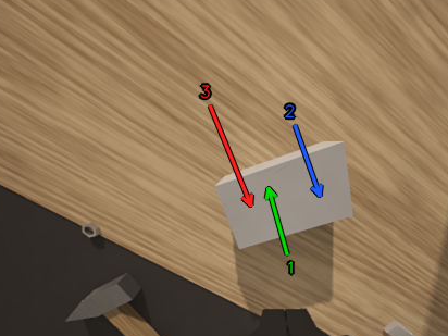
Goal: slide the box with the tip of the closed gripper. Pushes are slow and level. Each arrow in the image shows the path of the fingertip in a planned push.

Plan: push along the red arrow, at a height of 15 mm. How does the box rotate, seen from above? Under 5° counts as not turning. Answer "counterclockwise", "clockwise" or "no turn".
counterclockwise
